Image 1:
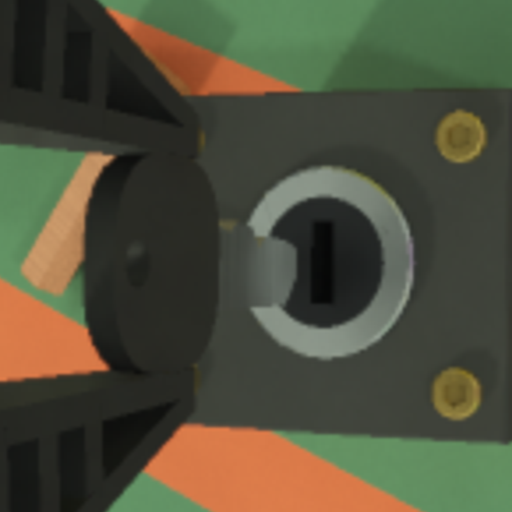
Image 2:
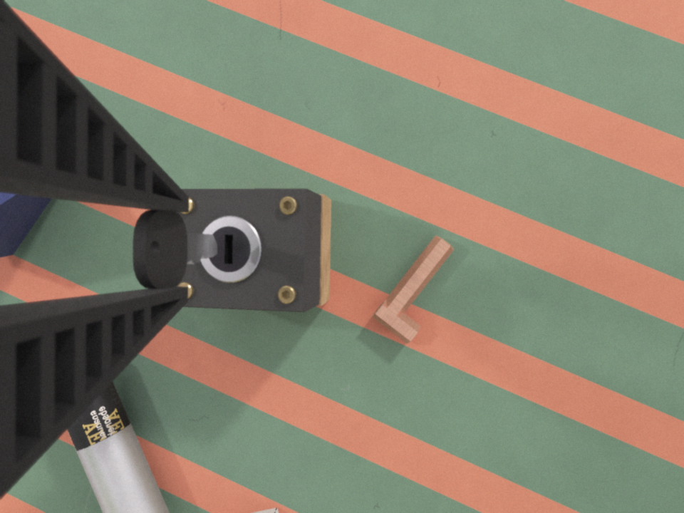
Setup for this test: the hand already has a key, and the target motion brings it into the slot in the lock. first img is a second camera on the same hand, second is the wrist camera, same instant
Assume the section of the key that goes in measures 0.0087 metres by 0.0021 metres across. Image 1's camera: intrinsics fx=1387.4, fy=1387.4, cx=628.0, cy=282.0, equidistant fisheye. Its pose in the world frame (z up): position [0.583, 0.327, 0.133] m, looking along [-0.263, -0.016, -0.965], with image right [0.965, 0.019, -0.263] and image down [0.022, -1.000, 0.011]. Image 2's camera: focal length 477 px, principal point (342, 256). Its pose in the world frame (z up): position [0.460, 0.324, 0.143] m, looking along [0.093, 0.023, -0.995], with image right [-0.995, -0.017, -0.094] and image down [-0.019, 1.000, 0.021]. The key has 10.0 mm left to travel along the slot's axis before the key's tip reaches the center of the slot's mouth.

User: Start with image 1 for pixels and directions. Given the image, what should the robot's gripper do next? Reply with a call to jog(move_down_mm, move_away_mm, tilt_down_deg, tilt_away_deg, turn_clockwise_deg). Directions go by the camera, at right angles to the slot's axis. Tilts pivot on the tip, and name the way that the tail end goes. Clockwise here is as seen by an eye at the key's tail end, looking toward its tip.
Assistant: jog(0.0, 0.3, 0, 0, 0)

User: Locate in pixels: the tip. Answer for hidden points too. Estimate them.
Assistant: (288, 262)

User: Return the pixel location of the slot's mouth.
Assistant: (322, 262)

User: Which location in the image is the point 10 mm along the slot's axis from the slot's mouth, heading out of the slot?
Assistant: (285, 262)

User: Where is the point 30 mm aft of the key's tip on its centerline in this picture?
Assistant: (144, 263)

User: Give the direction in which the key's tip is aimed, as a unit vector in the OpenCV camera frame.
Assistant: [0.18, -0.02, 0.98]

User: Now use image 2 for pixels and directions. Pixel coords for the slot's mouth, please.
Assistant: (228, 249)

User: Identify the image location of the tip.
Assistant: (214, 249)

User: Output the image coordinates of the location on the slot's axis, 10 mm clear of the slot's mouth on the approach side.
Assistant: (214, 249)

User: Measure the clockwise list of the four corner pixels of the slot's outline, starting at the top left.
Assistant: (224, 234), (232, 234), (232, 264), (224, 263)

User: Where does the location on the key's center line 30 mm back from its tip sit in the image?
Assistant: (157, 249)

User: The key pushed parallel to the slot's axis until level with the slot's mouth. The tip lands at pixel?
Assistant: (227, 249)

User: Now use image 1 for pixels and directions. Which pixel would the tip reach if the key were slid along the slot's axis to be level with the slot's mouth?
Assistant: (325, 262)

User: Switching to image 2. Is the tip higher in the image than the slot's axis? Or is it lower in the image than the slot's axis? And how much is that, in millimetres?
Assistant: higher, 0.1 mm
